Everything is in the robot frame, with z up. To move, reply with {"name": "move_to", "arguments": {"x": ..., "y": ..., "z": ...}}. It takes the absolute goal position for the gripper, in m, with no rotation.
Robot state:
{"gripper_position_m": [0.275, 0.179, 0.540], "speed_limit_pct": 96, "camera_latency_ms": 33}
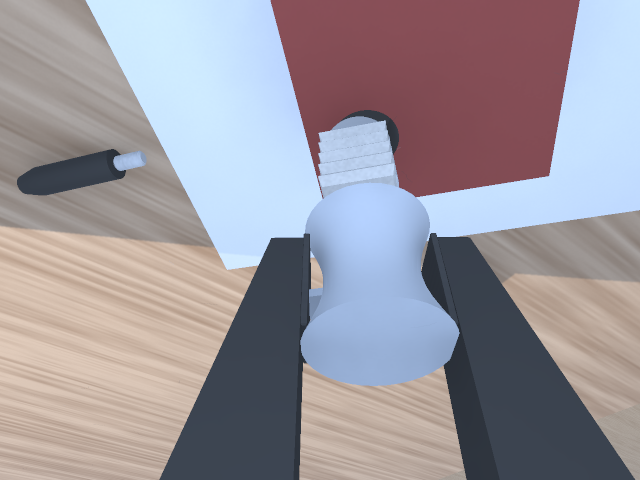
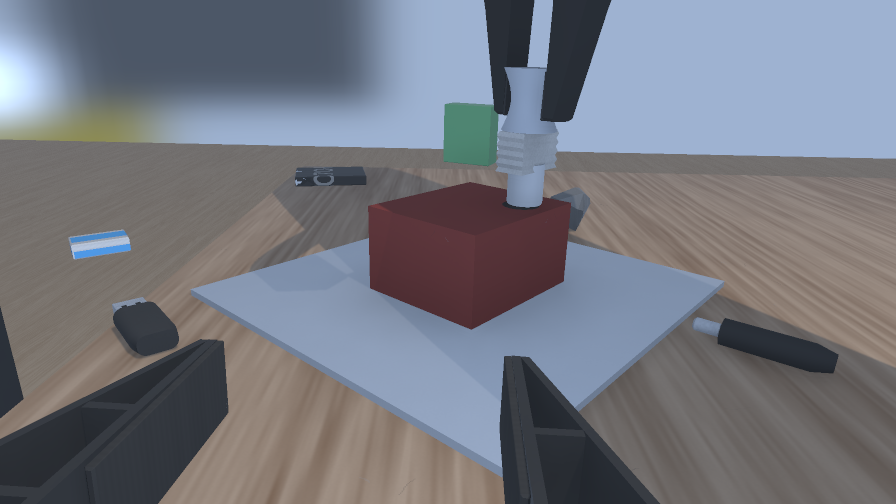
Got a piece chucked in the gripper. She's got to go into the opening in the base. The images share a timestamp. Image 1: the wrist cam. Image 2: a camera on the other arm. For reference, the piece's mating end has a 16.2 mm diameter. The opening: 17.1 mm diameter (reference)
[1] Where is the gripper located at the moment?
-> [0.275, 0.179, 0.540]
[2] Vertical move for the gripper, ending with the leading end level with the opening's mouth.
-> {"name": "move_to", "arguments": {"x": 0.275, "y": 0.179, "z": 0.539}}
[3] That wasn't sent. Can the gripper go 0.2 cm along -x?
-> {"name": "move_to", "arguments": {"x": 0.273, "y": 0.179, "z": 0.540}}
